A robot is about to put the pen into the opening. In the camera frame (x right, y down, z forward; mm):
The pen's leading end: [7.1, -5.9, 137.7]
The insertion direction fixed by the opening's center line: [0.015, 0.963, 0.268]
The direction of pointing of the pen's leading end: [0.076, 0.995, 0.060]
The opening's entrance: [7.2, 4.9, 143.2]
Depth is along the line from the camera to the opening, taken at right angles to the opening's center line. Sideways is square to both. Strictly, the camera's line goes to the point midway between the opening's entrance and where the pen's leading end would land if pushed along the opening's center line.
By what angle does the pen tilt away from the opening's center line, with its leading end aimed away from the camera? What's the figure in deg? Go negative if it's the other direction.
-12
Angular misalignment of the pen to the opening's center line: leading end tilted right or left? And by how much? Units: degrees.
4° right
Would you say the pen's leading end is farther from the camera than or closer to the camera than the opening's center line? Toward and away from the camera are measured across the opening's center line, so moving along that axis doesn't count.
Closer
